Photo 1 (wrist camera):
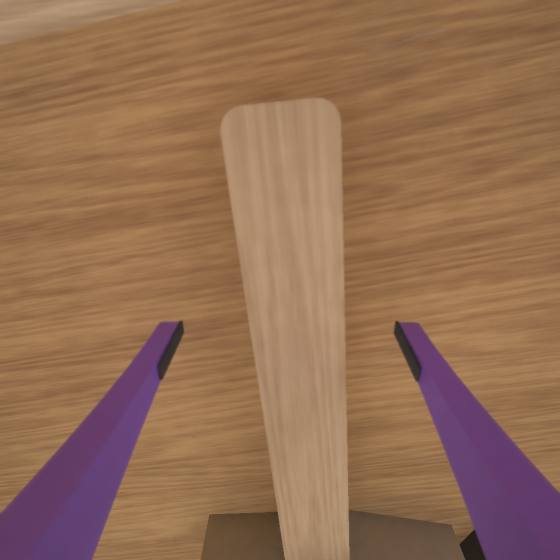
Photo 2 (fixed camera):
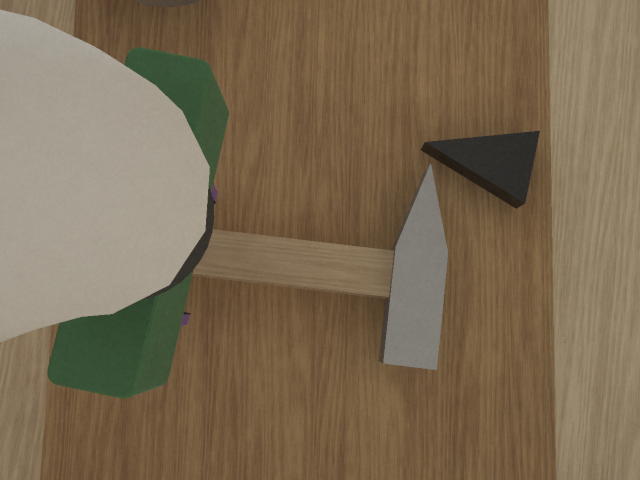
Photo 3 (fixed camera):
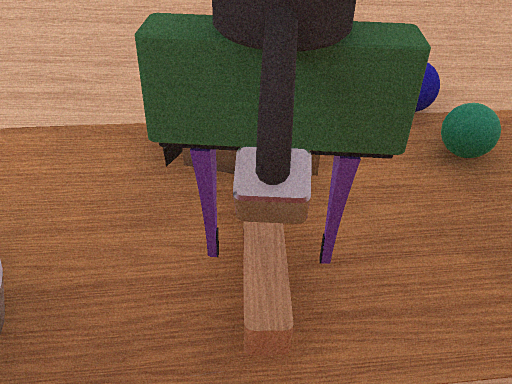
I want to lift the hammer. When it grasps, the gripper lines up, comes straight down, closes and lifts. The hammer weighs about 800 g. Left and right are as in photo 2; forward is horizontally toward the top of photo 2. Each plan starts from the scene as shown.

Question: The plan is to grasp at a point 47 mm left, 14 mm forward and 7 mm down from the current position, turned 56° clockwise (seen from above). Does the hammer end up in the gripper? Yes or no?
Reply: No

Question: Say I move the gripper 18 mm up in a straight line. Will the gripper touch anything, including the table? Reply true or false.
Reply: false

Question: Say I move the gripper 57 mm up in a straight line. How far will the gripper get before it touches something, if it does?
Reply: All the way
